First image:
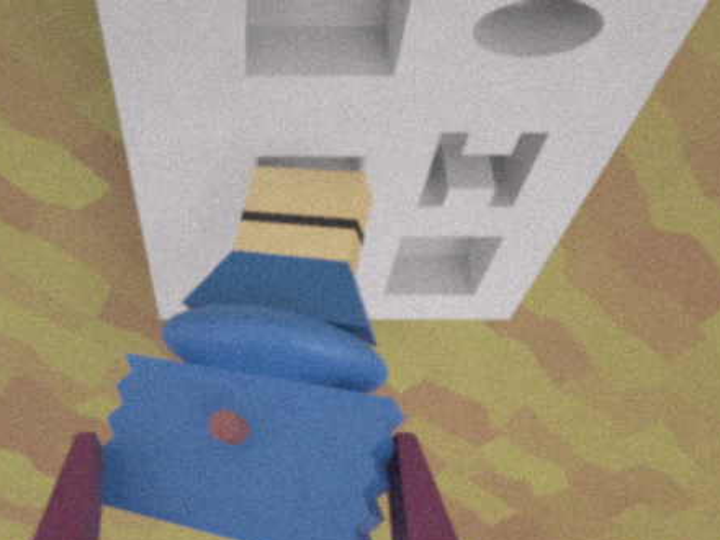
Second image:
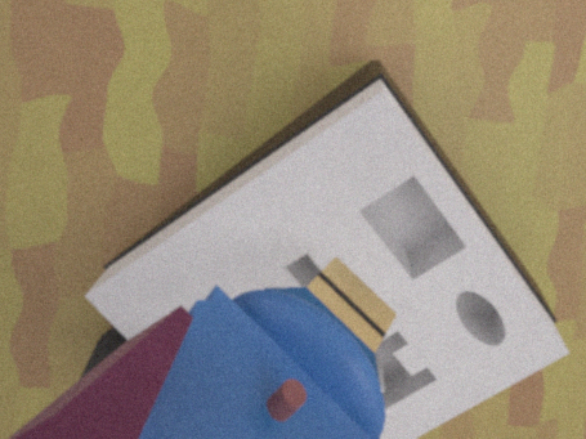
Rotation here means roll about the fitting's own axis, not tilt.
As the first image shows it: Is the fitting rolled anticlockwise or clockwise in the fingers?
Anticlockwise

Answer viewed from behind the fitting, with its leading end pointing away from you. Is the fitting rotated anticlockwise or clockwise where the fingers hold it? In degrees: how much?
20° anticlockwise

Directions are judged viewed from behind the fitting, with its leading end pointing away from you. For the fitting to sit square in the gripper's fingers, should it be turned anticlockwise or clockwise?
Clockwise

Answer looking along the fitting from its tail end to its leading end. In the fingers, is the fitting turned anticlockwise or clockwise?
Anticlockwise
